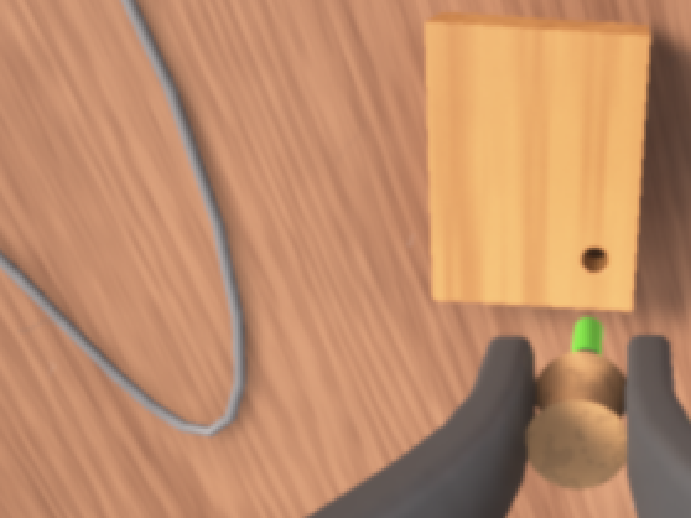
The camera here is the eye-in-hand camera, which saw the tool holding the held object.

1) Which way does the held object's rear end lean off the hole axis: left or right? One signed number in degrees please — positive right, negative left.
0
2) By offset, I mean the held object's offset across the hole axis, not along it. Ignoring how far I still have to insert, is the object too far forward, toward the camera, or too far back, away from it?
It's too far back.
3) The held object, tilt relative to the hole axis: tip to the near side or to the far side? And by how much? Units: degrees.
0 degrees
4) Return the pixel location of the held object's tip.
(588, 329)
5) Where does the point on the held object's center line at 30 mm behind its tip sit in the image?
(579, 419)
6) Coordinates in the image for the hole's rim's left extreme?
(581, 259)
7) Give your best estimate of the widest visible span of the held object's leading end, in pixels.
28 px
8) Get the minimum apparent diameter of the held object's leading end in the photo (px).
25 px
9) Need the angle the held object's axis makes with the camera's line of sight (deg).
26 degrees
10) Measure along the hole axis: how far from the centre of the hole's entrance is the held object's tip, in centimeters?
2.93 cm
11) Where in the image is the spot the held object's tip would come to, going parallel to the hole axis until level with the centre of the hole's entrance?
(595, 267)
